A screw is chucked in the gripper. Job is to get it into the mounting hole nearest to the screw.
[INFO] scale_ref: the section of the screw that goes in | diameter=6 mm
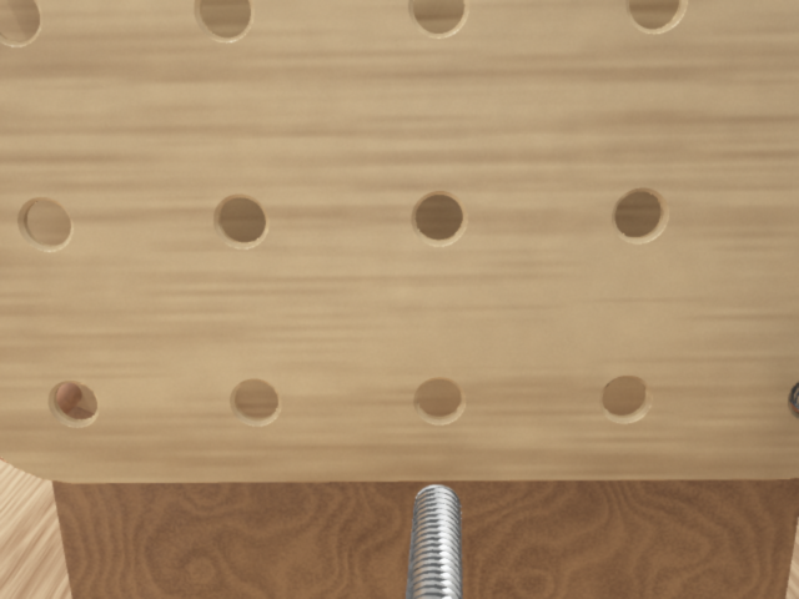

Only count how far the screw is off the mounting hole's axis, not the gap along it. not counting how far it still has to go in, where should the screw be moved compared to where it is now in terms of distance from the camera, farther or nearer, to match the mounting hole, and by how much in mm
nearer, 2.4 mm
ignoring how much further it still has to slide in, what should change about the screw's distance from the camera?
make it closer
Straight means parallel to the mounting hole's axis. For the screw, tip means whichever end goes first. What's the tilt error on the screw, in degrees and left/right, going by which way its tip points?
3° right
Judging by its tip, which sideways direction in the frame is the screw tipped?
Right
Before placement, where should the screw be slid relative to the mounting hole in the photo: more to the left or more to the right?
It should be slid more to the right.
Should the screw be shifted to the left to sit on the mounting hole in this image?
No
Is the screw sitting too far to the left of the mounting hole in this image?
Yes
